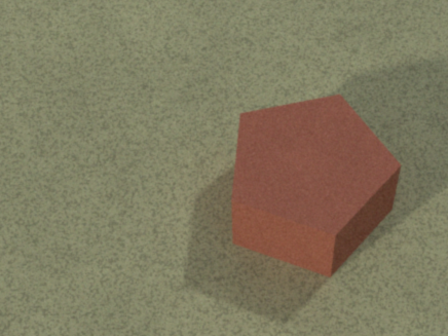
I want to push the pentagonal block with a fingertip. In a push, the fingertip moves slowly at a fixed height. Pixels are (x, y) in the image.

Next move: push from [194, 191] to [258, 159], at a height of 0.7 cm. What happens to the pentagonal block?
It slides, and turns clockwise by about 20° (seen from above).
